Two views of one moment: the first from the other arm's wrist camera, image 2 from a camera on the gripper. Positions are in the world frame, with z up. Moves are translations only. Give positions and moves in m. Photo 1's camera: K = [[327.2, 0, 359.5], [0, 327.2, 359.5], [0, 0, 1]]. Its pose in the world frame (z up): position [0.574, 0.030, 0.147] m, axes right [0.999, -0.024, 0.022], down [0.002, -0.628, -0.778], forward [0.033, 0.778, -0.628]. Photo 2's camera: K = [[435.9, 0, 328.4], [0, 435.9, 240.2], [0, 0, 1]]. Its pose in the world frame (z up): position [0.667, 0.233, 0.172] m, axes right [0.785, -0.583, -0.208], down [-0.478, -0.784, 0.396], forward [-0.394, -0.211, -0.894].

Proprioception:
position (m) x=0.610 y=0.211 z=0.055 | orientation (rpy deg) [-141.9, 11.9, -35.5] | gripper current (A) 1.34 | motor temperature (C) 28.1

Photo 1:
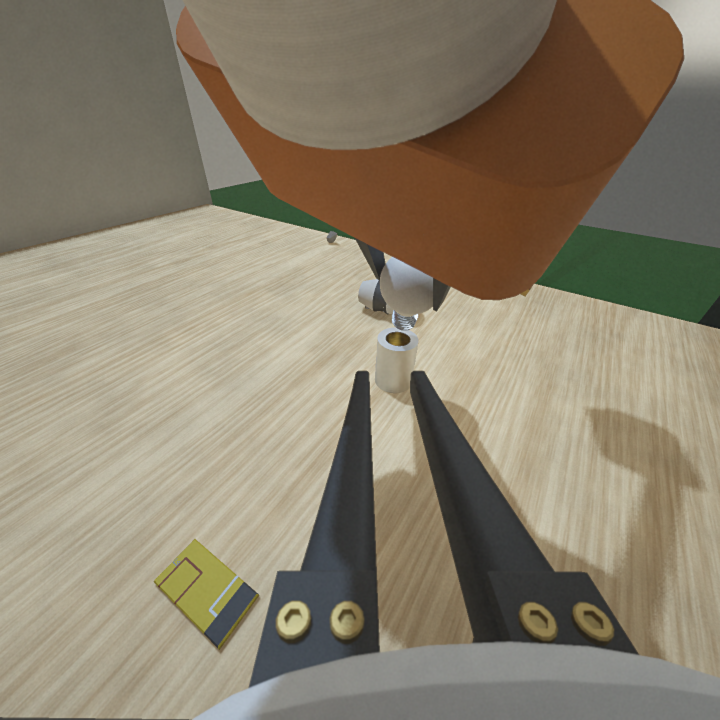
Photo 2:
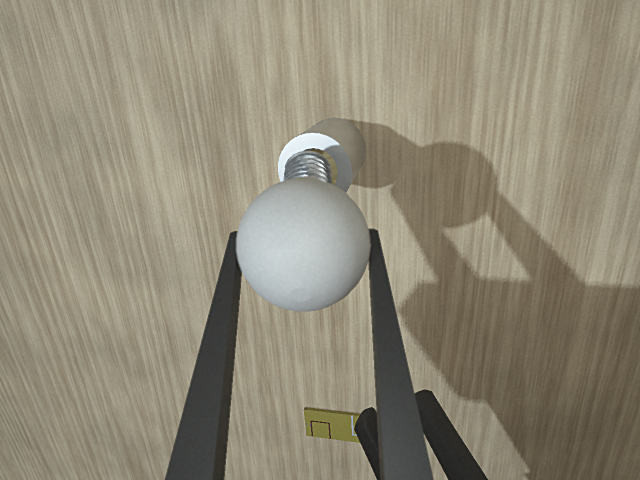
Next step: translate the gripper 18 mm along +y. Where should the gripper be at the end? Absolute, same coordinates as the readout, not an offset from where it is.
x=0.610 y=0.229 z=0.055
